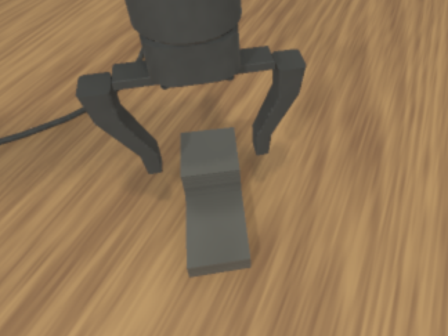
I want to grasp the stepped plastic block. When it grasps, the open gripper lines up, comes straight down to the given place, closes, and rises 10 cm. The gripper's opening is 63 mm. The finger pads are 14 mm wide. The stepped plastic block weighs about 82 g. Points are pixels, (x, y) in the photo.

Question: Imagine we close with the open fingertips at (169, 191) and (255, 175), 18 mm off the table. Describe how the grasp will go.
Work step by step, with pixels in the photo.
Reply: Way in: clear.
The fingers overlap it by 18 mm from their tips.
Width at the pads: 41 mm
Once gripped, the pads press on it head-on.
Weight: about 82 g
Center of mass: (213, 185), 3 mm horizontally from the middle of where it's gripped
The pads can hold that.
Answer: It's held firmly, and lifts cleanly.
